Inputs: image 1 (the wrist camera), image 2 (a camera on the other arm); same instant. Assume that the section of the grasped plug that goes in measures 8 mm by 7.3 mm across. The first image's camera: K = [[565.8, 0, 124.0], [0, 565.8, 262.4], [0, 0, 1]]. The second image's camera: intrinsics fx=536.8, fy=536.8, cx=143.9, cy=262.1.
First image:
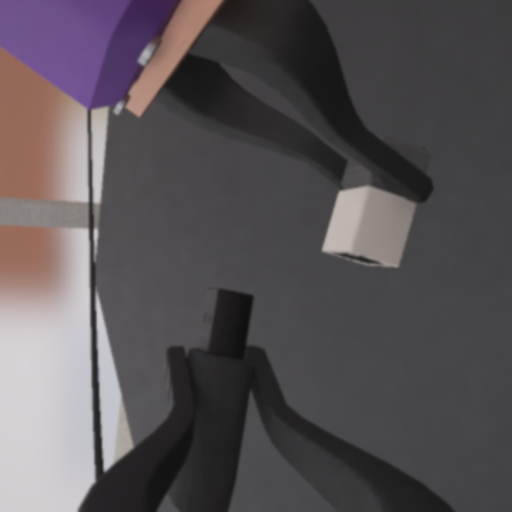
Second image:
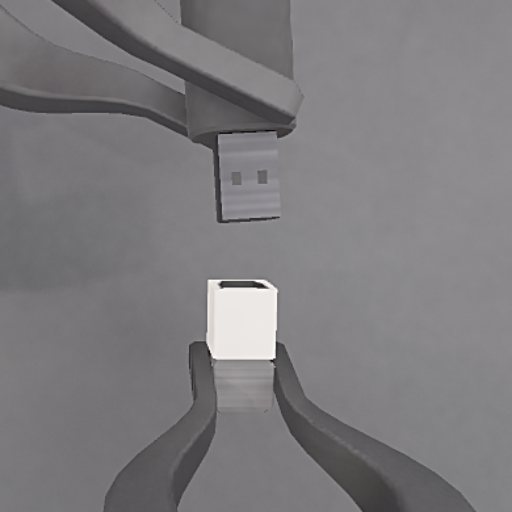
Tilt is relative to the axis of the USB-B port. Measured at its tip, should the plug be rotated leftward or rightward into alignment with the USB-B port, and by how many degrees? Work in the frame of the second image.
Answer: Leftward, 4.5°
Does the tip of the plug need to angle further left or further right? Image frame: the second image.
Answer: Further left
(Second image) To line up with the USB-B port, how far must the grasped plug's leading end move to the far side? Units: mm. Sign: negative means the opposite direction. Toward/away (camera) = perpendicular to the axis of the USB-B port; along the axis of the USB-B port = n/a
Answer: 25.6
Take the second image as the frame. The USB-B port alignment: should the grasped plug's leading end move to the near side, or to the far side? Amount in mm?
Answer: Far side, 25.6 mm
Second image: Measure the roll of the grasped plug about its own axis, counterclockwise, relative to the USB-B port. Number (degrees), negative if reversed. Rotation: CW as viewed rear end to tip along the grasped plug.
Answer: 2.4
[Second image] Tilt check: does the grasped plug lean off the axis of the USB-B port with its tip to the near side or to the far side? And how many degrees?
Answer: Near side, 5.3 degrees
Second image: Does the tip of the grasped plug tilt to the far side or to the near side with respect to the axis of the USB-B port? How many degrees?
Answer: Near side, 5.3 degrees
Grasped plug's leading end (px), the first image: [231, 291]
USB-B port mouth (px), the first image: [358, 258]
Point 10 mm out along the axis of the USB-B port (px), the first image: [345, 305]
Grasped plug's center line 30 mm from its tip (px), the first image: [204, 450]
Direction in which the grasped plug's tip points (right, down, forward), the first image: [0.17, -0.98, 0.06]
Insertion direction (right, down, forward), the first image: [0.28, -0.96, 0.01]
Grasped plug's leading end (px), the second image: [245, 221]
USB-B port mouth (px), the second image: [241, 284]
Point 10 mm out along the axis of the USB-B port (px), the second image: [242, 232]
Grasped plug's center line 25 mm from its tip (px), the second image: [236, 43]
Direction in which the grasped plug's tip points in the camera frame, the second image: [0.06, 1.00, 0.04]
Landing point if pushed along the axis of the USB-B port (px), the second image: [243, 316]
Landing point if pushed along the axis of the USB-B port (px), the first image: [251, 221]
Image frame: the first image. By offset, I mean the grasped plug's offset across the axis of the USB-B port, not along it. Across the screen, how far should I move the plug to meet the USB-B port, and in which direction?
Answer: 21.3 mm to the right
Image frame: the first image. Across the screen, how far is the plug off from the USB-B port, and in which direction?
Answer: 21.3 mm to the left
